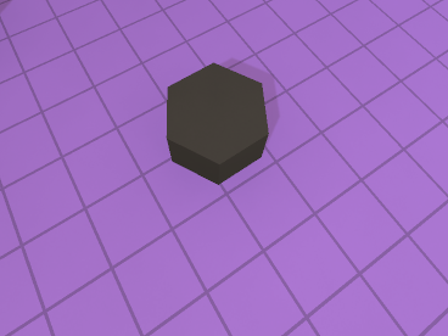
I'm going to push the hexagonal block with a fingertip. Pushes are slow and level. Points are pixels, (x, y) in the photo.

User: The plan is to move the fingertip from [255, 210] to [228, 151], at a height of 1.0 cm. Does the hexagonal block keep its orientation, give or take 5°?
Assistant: Yes.
